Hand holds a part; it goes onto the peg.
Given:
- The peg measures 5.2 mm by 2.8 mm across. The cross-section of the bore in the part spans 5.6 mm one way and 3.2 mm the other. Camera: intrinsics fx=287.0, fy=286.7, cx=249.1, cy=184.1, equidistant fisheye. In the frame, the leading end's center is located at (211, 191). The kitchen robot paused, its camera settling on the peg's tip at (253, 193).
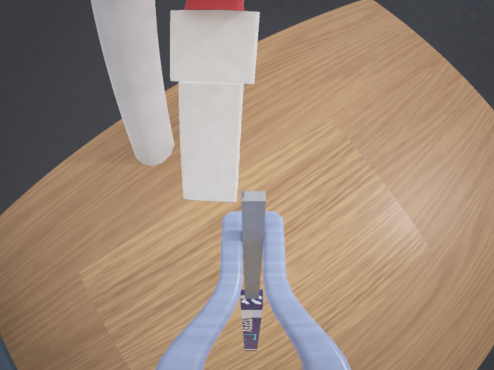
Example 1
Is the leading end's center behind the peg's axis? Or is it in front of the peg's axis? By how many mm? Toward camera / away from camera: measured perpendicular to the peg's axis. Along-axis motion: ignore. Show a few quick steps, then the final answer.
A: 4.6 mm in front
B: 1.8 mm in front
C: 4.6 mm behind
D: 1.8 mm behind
Leading end at (211, 191), peg at (253, 193)
Gap along the axis ≈ 6.6 mm
Pushed straight on, it lands at (215, 213)
Its miss has a component of 17.2 px toward the viewer
Scale that way ≈ 3.77 px/mm
Offset = 17.2 / 3.77 = 4.6 mm
Final answer: A
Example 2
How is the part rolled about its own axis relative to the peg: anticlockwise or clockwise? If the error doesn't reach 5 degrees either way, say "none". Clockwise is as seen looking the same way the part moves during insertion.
none
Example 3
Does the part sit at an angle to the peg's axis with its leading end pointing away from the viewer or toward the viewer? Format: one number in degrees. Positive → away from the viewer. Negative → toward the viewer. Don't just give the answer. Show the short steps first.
If it were straight, the part would be seen about 43° from end-on
It's seen about 56° from end-on
Its rear end leans 56 - 43 = 13° away from the viewer, so its leading end points toward the viewer
Final answer: -13
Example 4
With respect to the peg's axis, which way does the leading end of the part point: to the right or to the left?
Left
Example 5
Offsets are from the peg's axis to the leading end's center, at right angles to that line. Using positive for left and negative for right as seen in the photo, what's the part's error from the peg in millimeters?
+8.1 mm
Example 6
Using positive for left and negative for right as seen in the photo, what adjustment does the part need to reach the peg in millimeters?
-8.1 mm
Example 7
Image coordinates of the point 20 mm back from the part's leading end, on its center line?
(212, 80)
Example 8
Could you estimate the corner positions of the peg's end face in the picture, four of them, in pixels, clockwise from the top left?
(244, 191), (262, 191), (262, 196), (244, 196)
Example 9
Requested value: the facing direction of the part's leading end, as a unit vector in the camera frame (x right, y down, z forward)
[-0.07, 0.84, 0.53]
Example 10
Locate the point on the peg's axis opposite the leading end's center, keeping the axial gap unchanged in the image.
(253, 171)
